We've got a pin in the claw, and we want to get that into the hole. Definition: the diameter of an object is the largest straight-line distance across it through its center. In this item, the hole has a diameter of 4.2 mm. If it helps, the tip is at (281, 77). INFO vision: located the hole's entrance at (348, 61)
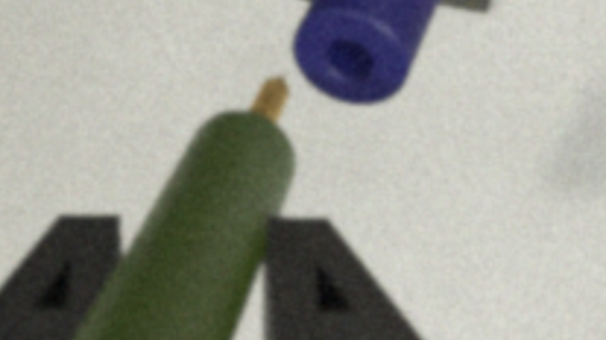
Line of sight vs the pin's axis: 20°
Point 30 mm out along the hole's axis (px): (229, 315)
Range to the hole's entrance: 12.3 cm
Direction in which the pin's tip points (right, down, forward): [0.21, -0.37, 0.91]
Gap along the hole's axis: 2.3 mm
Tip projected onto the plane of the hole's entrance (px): (289, 61)

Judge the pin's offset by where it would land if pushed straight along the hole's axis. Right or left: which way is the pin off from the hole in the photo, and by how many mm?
Left, 4.6 mm

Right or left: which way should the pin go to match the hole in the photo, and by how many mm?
Right, 4.6 mm

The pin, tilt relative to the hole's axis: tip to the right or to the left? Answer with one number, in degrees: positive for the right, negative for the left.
-1

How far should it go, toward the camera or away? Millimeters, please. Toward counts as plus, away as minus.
+3.0 mm

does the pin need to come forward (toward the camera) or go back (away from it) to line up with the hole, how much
forward, 3.0 mm

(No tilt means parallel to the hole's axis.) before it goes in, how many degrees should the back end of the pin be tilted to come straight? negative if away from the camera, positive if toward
-23°

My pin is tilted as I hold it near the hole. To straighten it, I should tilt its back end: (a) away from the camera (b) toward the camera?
a
